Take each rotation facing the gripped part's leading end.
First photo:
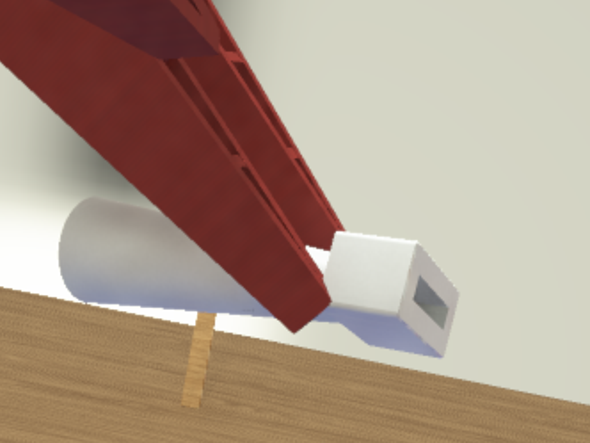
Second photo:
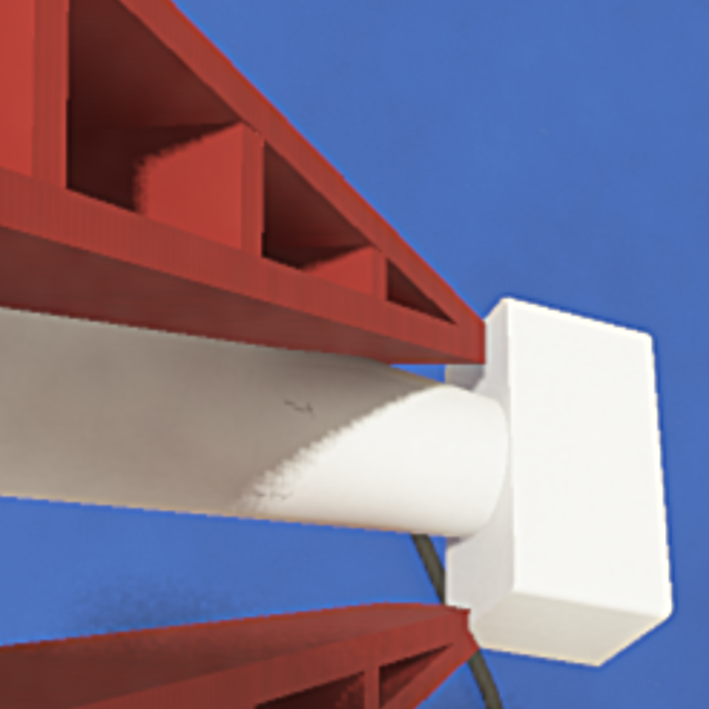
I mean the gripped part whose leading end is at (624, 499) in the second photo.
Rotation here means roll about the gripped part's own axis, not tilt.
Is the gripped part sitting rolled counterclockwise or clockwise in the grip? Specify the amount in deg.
Clockwise, 26 degrees

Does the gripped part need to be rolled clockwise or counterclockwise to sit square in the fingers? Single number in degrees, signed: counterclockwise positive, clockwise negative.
+26
